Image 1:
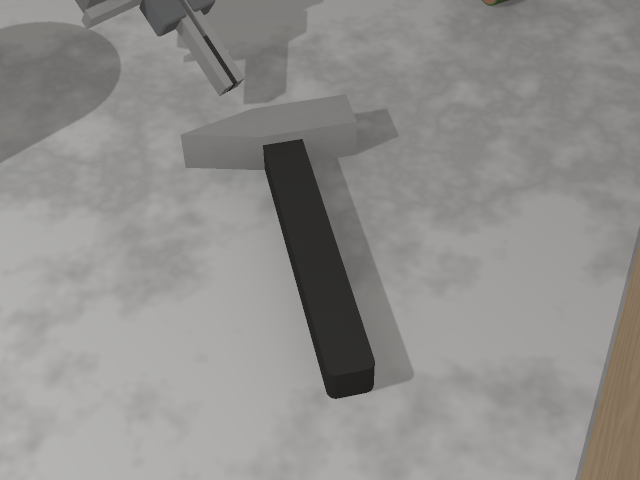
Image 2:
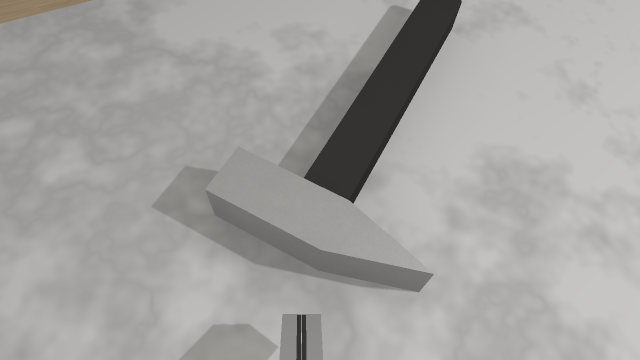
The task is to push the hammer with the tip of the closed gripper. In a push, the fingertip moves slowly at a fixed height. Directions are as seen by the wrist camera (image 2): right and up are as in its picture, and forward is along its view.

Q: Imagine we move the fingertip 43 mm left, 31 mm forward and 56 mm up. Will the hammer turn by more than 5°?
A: Yes

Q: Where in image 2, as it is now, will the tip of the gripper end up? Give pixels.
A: (200, 168)

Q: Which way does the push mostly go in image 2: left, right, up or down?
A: up
